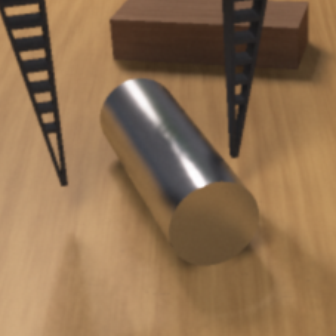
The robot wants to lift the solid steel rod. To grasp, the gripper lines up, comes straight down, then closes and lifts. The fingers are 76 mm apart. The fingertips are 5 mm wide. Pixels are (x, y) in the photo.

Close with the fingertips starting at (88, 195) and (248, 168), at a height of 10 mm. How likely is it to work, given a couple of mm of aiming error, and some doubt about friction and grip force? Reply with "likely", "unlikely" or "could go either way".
likely
